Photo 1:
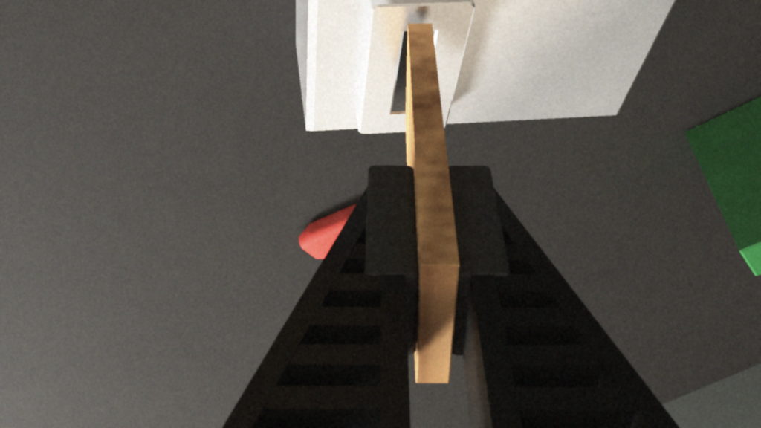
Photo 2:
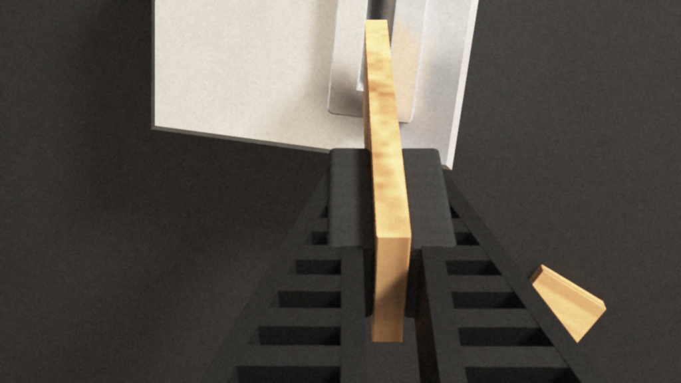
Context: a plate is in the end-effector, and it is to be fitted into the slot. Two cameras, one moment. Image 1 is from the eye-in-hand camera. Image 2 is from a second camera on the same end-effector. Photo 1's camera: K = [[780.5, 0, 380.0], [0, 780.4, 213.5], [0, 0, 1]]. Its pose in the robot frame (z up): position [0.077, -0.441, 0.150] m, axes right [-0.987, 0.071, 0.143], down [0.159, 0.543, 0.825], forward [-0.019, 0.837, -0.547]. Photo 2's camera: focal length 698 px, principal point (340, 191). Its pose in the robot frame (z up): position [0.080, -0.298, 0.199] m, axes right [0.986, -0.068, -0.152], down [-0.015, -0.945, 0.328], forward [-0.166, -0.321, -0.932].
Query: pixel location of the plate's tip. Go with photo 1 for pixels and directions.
(418, 74)
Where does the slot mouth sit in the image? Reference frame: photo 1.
(412, 74)
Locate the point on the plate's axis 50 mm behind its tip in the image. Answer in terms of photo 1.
(429, 229)
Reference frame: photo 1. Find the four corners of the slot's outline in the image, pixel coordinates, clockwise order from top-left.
(404, 32), (435, 31), (419, 111), (391, 113)
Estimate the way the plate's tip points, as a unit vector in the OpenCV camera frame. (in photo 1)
[0.00, -0.61, 0.79]
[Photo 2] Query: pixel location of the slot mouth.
(377, 39)
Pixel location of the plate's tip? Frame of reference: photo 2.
(374, 65)
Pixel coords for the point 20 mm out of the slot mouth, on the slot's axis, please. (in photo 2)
(367, 51)
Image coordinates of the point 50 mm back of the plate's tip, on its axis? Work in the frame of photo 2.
(384, 204)
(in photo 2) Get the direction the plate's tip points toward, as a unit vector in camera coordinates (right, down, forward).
[0.00, -0.61, 0.79]
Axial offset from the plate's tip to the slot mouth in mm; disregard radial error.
5.0 mm
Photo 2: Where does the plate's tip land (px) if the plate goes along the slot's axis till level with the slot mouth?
(376, 62)
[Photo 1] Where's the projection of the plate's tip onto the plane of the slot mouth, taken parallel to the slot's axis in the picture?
(414, 56)
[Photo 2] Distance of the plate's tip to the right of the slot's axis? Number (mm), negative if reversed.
-0.1
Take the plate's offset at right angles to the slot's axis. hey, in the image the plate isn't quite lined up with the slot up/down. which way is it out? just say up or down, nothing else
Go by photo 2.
down
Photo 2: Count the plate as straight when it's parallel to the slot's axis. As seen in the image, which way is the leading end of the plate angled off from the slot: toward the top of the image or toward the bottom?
top
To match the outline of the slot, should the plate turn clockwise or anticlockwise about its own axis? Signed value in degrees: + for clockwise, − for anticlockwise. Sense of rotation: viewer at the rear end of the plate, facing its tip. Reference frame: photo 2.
+4
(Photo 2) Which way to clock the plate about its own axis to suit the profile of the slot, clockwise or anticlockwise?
clockwise
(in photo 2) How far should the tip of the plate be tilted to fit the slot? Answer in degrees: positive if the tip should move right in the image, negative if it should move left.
+8°
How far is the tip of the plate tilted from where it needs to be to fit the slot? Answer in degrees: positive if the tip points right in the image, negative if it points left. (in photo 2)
-8°
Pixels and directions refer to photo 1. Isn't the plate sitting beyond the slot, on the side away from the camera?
No
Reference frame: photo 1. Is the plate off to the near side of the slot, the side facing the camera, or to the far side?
near
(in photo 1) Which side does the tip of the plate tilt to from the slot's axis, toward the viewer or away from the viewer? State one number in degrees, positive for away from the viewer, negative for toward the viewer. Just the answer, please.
+20
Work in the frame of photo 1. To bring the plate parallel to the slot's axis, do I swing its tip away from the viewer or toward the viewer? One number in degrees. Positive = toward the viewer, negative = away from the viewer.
+20
